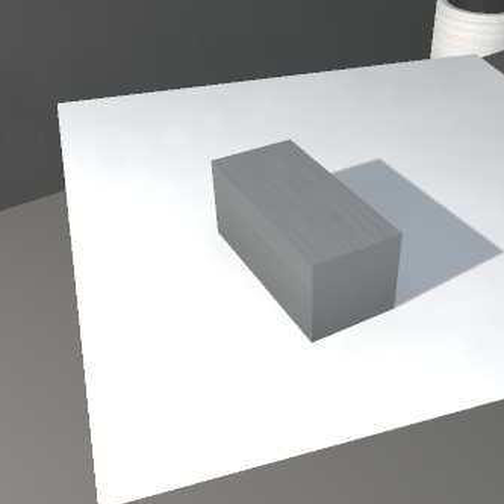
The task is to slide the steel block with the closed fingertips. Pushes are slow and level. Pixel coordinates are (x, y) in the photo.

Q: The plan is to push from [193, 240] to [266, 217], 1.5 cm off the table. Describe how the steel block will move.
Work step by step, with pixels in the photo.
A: In the photo, it goes mostly right.
The center of mass is at [300, 232]. Projected to the push's height, it's at [300, 245].
The push's line passes above the center of mass.
Pushing right, above the center of mass, turns it clockwise.
Answer: It slides, and turns clockwise by about 30° (seen from above).
